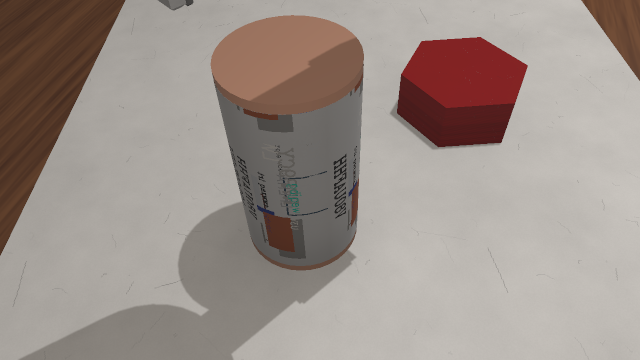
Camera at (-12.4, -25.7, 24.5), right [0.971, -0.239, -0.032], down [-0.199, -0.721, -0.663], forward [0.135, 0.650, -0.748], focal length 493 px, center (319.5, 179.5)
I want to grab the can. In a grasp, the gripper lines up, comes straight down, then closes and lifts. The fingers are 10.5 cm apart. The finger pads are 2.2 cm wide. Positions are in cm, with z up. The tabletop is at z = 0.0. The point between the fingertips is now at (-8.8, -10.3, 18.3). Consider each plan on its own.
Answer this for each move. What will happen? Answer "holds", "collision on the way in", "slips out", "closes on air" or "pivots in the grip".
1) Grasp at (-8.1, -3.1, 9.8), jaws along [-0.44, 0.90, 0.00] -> collision on the way in
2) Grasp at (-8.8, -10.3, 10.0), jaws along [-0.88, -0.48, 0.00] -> slips out
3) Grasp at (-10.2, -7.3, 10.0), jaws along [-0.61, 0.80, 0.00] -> holds
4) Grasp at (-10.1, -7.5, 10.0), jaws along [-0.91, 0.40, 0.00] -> holds
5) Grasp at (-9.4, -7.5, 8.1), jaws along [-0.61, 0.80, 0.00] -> holds
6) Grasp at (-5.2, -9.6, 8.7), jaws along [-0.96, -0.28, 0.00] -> collision on the way in
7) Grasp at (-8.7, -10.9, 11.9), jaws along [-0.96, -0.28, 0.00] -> slips out
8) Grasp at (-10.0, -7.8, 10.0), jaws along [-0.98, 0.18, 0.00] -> holds
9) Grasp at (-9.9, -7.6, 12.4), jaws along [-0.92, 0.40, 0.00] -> closes on air
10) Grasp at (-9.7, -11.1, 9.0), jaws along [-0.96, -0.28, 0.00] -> slips out
